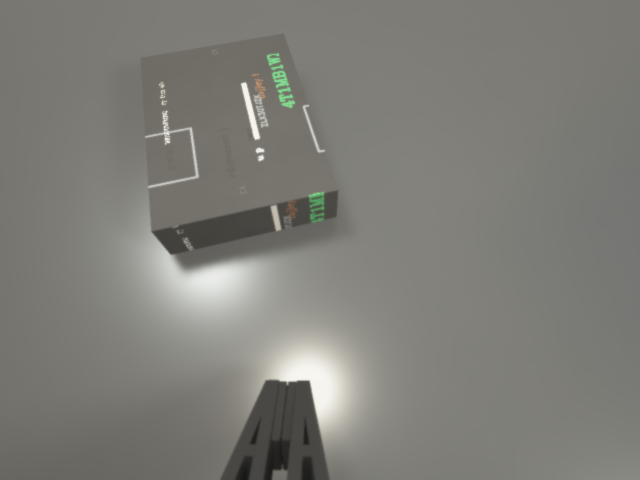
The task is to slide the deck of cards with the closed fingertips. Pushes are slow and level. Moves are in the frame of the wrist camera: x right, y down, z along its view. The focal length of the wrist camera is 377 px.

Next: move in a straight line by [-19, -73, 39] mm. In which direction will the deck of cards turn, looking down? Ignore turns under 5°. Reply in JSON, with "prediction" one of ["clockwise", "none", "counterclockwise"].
{"prediction": "none"}

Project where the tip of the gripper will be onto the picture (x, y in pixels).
[247, 169]

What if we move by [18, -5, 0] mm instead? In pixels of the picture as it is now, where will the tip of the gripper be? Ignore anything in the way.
[348, 378]

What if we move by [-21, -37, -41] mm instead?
[154, 285]
